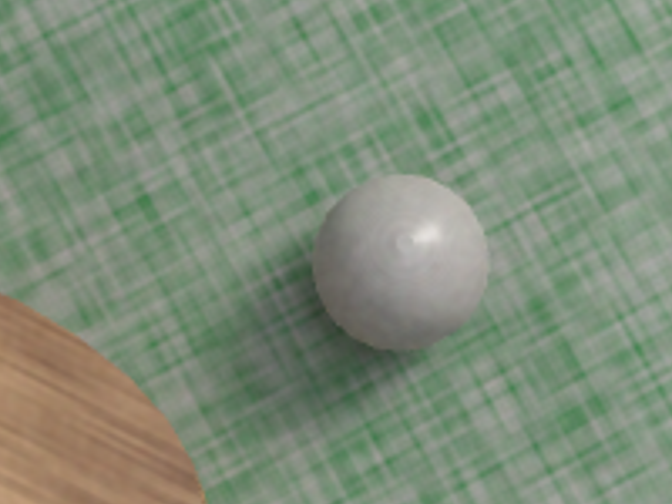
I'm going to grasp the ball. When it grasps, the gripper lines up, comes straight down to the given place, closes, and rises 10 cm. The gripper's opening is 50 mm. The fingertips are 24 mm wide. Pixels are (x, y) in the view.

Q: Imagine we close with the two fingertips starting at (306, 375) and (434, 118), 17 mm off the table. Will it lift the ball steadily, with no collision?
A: Yes.
